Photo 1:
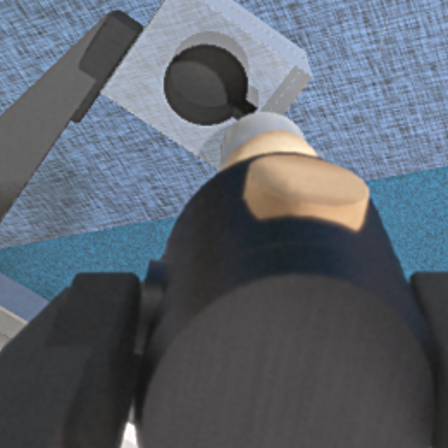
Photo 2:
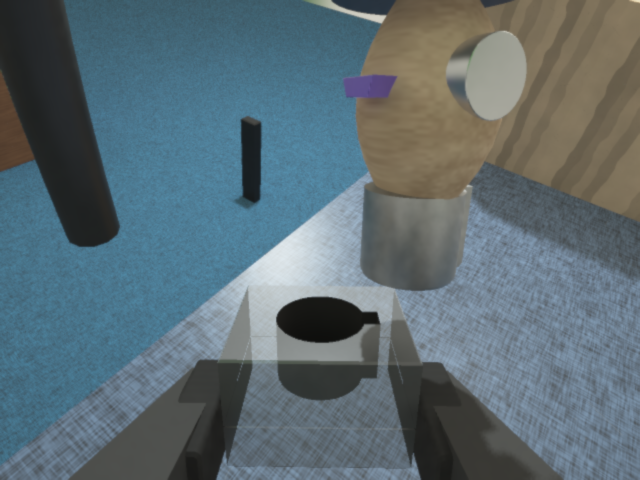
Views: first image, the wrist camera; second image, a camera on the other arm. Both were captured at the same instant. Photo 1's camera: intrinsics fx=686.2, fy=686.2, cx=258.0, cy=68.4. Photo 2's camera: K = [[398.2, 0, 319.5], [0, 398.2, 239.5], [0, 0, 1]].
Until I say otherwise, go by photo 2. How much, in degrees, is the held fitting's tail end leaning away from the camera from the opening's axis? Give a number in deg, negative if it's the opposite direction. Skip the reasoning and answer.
1
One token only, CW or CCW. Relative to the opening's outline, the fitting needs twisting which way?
CW
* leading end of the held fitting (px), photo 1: [264, 152]
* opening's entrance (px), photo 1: [205, 85]
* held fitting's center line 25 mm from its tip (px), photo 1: [268, 208]
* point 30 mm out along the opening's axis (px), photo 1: [193, 136]
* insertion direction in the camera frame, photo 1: [0.00, -0.26, 0.97]
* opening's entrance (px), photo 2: [320, 317]
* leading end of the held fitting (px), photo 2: [406, 271]
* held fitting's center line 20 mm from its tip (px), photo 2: [416, 164]
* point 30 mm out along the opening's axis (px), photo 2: [322, 168]
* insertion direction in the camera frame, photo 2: [-0.01, 0.94, 0.34]
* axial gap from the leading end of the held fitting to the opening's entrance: 11.0 mm
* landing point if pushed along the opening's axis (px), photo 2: [401, 322]
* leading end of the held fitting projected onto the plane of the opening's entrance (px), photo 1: [263, 133]
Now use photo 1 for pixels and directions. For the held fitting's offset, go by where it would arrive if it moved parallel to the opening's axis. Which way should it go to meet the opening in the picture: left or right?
Left
